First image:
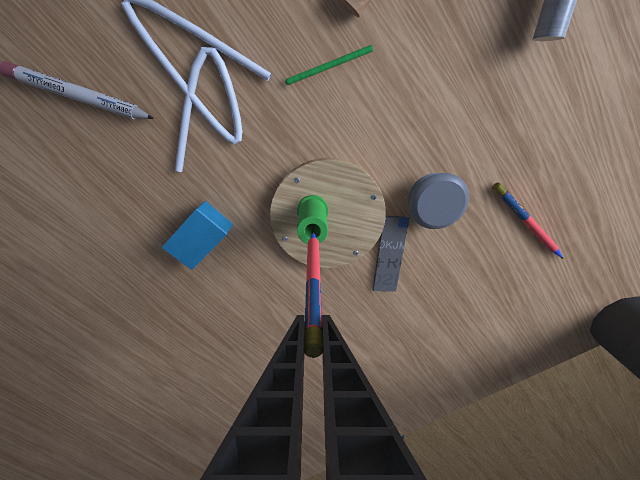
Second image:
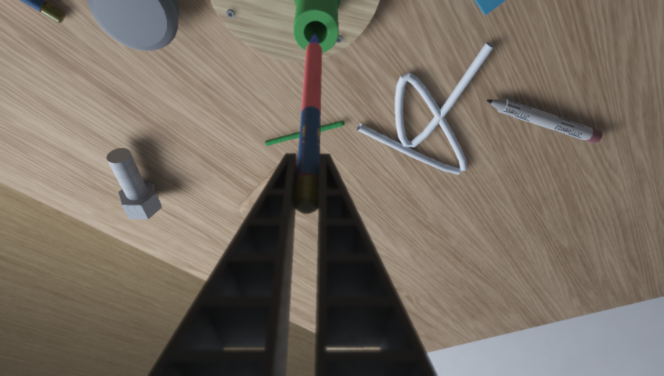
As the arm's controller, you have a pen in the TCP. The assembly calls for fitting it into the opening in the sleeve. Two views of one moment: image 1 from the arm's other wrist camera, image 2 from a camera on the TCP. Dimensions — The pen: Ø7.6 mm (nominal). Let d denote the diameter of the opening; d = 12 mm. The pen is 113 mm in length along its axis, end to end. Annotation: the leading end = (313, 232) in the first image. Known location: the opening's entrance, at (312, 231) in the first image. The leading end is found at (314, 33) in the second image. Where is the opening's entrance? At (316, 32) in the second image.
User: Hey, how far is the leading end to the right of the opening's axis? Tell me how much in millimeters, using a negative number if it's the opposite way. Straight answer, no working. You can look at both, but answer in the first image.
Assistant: 1
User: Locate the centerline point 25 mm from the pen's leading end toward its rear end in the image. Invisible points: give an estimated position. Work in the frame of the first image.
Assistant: (313, 248)
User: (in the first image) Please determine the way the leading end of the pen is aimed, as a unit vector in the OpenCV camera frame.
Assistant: [0.00, -0.41, 0.91]
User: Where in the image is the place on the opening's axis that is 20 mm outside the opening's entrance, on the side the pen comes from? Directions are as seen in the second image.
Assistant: (315, 52)
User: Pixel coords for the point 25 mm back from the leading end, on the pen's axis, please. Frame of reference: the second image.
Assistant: (313, 58)
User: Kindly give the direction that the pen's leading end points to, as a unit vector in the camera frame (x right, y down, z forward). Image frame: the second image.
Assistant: [-0.01, -0.74, 0.67]
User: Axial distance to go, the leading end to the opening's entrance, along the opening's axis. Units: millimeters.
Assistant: 1 mm
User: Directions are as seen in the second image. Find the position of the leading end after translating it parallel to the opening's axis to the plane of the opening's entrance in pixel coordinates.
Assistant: (314, 31)
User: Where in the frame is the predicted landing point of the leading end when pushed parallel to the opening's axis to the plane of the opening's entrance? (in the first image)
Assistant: (313, 231)
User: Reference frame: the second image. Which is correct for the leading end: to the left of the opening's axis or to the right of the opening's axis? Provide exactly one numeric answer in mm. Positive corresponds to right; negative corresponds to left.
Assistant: -1
